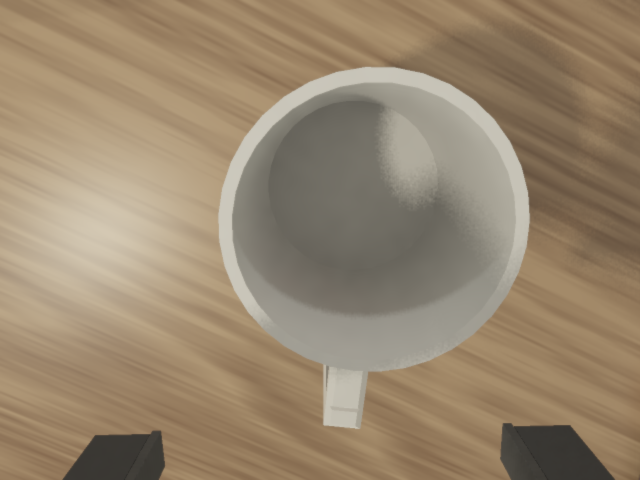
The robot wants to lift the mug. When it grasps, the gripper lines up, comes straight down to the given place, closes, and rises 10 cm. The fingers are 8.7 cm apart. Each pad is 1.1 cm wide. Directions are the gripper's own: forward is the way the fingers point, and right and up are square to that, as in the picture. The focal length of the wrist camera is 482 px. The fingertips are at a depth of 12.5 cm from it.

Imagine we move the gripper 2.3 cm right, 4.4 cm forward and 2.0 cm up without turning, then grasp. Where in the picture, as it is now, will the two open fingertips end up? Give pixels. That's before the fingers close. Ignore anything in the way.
[266, 309] and [524, 303]

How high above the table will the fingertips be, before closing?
6.1 cm

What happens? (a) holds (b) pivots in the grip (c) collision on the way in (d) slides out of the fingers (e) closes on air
a

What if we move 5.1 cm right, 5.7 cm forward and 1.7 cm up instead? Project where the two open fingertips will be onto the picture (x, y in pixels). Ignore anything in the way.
[348, 302] and [588, 296]
